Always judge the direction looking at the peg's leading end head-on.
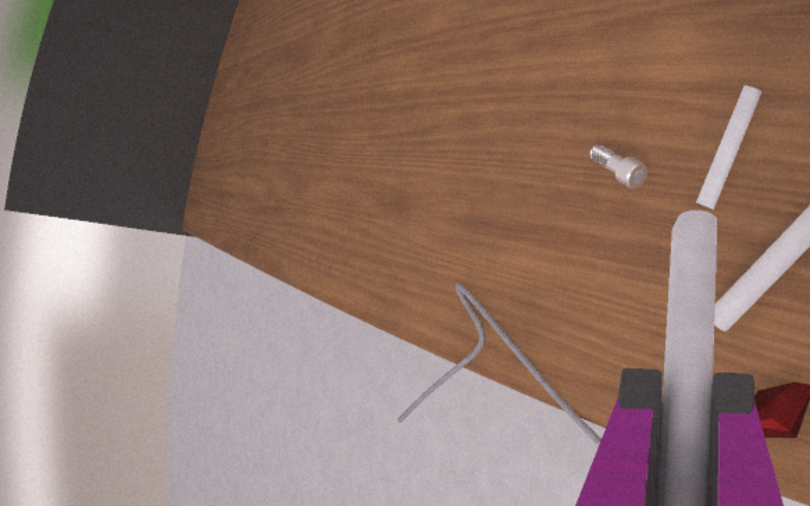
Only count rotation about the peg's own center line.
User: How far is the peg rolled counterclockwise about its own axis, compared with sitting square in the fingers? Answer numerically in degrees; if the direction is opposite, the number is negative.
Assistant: 14
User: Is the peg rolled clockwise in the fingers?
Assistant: no
